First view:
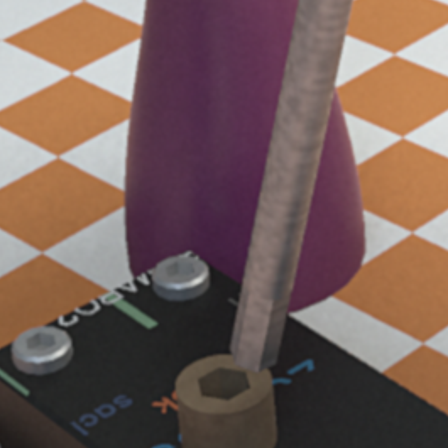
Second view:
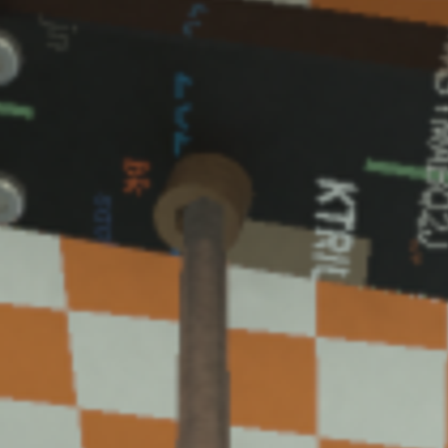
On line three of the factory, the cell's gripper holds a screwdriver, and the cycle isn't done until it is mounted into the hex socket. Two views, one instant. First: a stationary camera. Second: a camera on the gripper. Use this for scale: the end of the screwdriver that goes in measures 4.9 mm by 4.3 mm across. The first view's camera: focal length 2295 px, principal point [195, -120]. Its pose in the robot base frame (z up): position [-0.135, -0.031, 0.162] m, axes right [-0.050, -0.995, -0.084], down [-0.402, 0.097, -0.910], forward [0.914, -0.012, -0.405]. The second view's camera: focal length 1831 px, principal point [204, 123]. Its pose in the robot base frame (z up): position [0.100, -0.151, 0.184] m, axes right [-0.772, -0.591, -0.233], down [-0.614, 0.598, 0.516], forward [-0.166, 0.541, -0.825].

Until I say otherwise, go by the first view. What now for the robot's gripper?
Tilt the screwdriver's rear end 12.6° left and 7.2° farther from the camera, pivoting on its tip. Roll it 2.2° clockwise, as seen from its rear end. Shift the screwdriver 3 mm left and 1 mm closer to the camera. Then push it straight in.
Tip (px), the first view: [252, 357]
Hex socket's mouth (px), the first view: [223, 383]
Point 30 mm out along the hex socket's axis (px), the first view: [199, 130]
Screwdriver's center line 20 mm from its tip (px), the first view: [283, 205]
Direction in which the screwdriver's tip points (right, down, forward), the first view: [-0.14, 0.85, 0.50]
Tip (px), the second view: [204, 213]
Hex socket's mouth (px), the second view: [196, 222]
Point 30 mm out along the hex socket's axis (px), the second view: [125, 391]
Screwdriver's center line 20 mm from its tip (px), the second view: [203, 310]
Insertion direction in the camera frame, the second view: [0.23, -0.52, 0.82]
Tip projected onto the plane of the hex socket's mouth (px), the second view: [208, 202]
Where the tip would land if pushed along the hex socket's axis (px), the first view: [254, 376]
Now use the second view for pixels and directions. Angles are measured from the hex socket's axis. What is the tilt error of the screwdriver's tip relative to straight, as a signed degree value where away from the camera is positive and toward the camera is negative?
+9.7°
